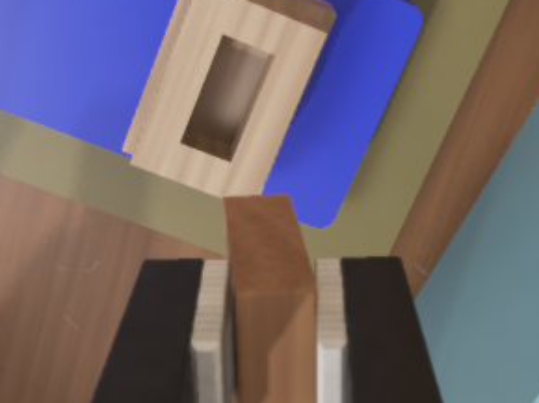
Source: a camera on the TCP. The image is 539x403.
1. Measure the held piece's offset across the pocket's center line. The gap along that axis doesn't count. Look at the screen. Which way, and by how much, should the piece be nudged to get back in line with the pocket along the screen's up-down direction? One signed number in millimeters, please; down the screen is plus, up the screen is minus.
-3.0 mm
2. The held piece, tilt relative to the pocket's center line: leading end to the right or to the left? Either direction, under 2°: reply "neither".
left
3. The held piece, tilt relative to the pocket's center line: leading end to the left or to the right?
left
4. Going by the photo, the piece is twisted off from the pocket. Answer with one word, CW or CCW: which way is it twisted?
CCW
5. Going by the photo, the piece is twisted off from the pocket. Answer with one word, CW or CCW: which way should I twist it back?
CW
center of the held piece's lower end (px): (258, 269)
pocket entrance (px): (226, 99)
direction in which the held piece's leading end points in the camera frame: [-0.12, -0.37, 0.92]
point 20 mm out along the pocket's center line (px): (225, 130)
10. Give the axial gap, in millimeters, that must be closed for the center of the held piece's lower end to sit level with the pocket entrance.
Unclear when looking along the axis: roughly 60 to 80 mm. A side view would settle it.
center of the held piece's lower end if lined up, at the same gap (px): (221, 245)
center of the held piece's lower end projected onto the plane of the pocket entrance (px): (250, 116)
